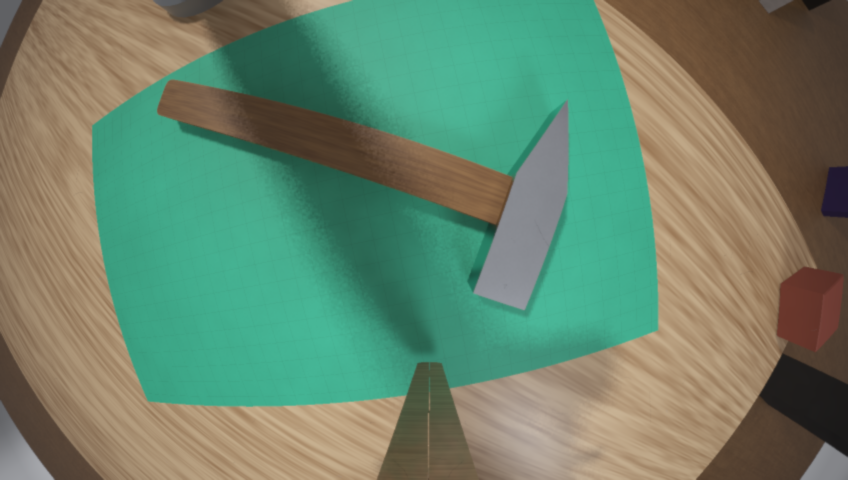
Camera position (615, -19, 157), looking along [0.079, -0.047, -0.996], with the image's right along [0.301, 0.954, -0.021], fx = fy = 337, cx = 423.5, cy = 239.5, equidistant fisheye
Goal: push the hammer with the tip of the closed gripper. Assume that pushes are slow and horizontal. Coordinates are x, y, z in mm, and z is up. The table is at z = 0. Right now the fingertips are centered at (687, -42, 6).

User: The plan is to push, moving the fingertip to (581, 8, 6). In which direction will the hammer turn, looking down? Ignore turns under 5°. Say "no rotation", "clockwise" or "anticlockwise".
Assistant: clockwise

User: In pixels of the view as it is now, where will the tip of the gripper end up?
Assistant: (464, 122)

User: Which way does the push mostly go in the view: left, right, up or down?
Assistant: up

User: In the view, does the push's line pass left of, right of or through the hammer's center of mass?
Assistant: Left of it
